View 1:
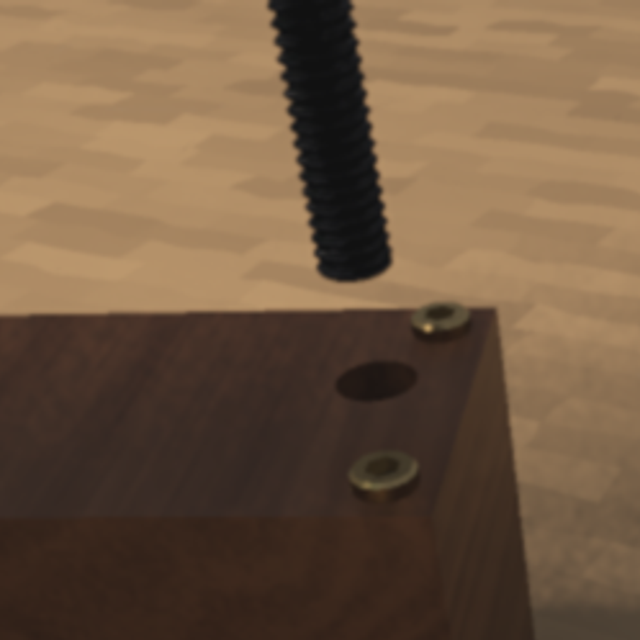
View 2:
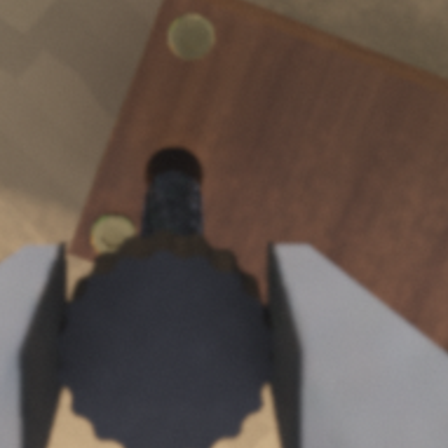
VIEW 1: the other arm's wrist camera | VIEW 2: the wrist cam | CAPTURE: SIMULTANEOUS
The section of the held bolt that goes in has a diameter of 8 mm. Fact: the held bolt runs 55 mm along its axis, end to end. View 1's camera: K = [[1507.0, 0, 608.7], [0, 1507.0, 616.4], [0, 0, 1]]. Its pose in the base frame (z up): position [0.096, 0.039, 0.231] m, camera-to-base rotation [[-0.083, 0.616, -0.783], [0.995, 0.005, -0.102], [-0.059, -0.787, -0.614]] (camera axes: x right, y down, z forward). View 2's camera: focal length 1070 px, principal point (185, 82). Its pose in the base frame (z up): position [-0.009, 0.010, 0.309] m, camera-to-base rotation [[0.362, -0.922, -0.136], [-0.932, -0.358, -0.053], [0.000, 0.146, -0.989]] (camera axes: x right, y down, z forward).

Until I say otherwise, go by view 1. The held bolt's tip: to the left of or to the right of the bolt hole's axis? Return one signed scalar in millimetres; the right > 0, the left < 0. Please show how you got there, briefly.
Tip at (355, 267), bolt hole at (376, 380)
Gap along the axis ≈ 13.1 mm
Pushed straight in, it lands at (375, 380)
Its miss has a component of 1.0 px to the left
Scale that way ≈ 9.41 px/mm
Offset = 1.0 / 9.41 = 0.1 mm
Final answer: -0.1
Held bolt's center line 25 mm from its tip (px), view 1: (312, 13)
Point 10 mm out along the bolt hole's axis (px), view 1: (361, 295)
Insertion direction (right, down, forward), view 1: [0.06, 0.79, 0.61]
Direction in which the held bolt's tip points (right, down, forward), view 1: [0.06, 0.79, 0.61]
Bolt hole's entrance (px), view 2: (173, 175)
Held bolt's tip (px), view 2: (173, 198)
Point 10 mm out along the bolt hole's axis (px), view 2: (173, 192)
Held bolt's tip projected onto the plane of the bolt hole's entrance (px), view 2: (174, 176)
